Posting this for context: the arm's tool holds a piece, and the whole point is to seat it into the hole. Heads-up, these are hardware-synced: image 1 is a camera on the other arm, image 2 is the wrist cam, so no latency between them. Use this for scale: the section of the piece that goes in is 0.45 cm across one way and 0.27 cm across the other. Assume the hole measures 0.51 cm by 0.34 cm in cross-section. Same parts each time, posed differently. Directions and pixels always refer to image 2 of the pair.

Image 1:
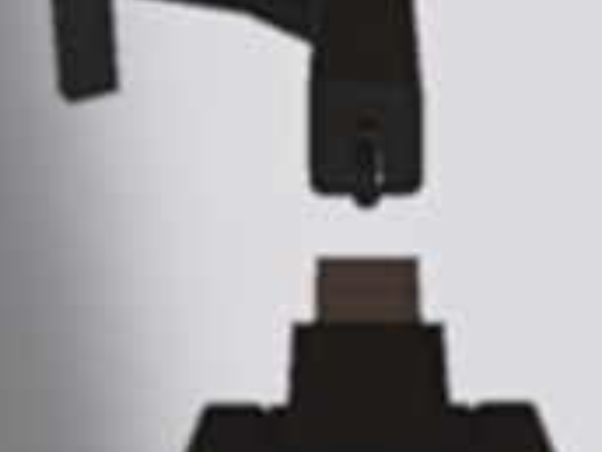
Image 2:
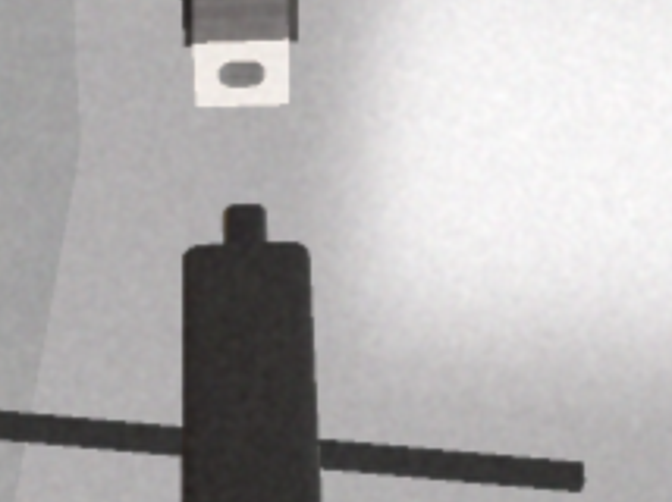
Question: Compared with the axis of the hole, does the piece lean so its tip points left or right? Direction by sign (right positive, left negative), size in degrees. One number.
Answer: 0
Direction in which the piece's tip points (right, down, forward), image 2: [0.03, -0.77, 0.64]

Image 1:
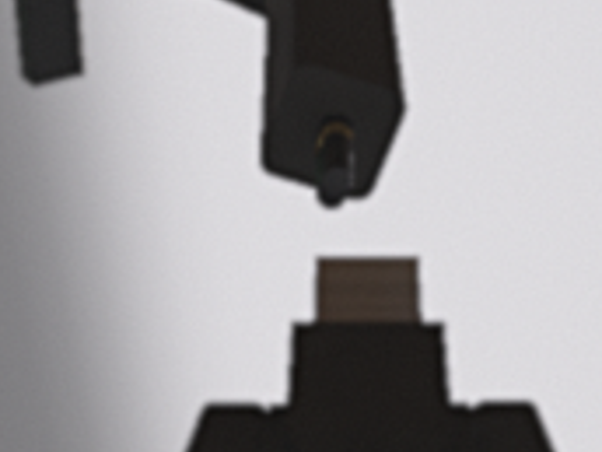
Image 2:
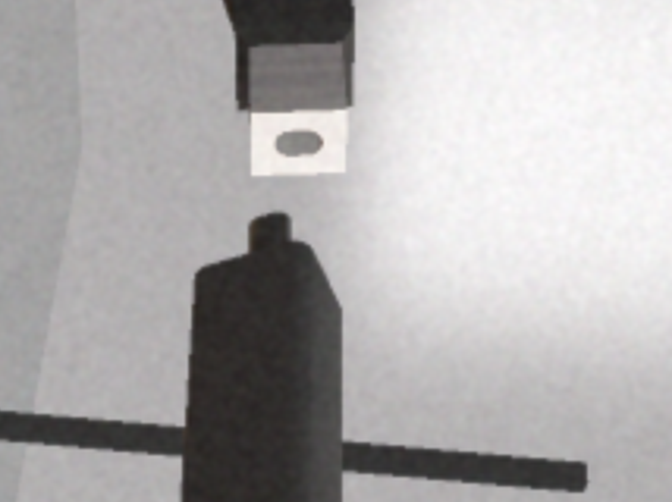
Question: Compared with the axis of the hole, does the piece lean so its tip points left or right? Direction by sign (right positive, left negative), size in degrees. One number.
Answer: +2
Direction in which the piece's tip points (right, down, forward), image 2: [0.07, -0.75, 0.65]

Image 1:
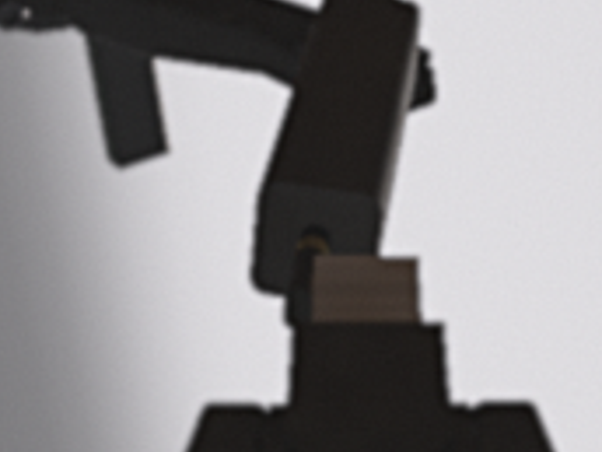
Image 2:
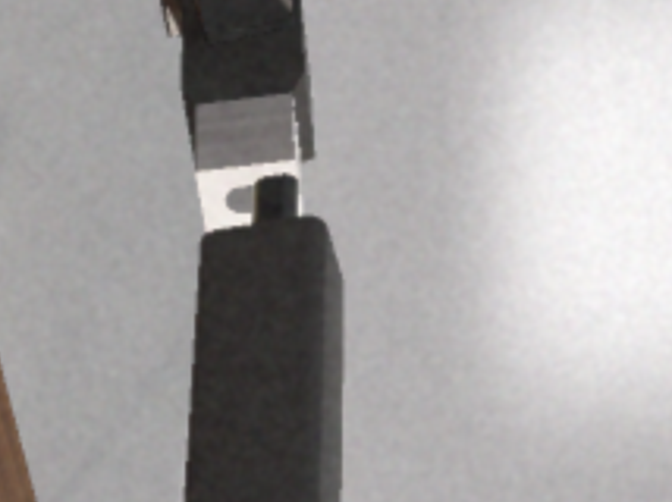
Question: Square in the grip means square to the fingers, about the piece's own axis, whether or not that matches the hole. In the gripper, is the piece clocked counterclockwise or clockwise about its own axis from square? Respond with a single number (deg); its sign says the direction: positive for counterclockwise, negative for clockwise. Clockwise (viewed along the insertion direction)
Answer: +13
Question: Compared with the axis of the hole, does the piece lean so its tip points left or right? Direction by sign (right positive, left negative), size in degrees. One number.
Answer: +3
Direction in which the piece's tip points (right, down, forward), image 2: [0.07, -0.81, 0.58]
